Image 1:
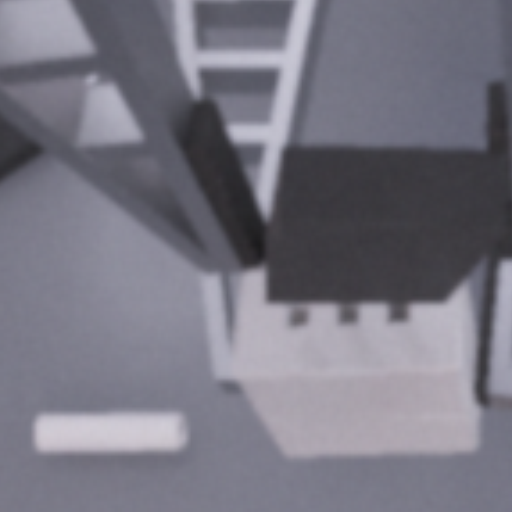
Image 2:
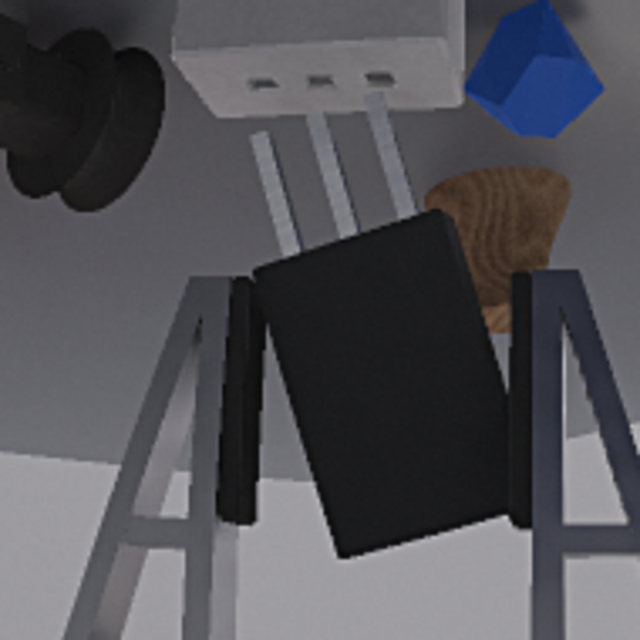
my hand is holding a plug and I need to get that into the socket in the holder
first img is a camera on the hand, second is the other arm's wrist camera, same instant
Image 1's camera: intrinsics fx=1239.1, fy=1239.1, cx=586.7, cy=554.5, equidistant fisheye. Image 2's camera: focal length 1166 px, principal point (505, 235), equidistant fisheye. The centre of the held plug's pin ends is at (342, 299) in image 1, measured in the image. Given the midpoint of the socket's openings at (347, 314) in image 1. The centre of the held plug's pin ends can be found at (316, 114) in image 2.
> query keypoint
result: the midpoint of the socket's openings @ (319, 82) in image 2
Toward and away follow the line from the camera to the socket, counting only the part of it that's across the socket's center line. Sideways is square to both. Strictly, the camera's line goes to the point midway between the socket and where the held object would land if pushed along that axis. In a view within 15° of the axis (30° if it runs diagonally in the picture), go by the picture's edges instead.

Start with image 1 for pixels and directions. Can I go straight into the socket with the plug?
No. Tilt the plug's back end 10° left and 19° farther from the camera, pivoting on its tip. Twist it 4° clockwise, as seen from its back end. Then guide it straight in.
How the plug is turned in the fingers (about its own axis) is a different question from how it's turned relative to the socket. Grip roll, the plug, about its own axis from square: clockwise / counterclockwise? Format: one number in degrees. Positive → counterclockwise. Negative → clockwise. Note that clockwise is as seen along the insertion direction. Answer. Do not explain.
2
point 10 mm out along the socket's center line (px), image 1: (329, 266)
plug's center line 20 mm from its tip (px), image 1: (367, 244)
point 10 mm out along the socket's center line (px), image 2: (311, 193)
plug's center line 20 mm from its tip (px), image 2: (384, 345)
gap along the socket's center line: 3.0 mm
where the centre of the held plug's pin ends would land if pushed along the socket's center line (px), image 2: (319, 82)
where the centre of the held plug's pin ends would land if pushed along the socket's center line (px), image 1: (347, 312)
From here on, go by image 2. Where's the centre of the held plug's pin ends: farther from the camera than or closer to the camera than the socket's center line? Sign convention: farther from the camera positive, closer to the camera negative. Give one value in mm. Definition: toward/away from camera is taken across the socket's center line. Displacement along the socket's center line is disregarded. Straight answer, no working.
-0.1
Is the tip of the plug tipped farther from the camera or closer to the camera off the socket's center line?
closer
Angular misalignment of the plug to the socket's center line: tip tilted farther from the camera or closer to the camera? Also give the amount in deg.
9° closer
